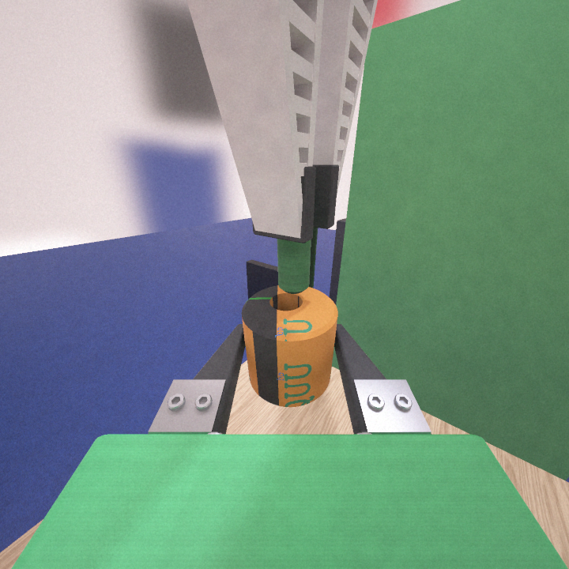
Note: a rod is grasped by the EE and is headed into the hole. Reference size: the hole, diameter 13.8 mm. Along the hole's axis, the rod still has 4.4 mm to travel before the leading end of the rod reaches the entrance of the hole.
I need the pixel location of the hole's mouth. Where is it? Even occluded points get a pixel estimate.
(286, 301)

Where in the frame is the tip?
(293, 288)

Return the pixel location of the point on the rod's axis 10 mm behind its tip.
(293, 266)

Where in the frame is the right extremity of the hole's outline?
(302, 301)

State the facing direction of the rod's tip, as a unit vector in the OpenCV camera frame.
[0.00, 0.88, 0.47]

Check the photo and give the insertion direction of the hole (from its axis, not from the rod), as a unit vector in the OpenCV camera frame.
[0.00, 0.88, 0.48]

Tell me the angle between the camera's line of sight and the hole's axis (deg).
57

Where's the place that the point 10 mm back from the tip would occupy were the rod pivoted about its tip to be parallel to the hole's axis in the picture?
(293, 267)

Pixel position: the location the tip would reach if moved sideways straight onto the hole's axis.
(286, 292)

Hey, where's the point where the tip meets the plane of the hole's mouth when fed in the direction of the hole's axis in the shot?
(293, 297)

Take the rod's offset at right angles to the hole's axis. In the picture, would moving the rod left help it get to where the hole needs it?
Yes

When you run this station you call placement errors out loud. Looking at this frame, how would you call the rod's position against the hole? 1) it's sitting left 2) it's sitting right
2

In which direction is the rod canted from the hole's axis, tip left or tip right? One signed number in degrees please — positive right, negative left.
0

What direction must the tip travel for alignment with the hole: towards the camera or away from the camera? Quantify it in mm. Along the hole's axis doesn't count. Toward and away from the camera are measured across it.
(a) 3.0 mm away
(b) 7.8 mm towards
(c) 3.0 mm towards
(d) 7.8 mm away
c
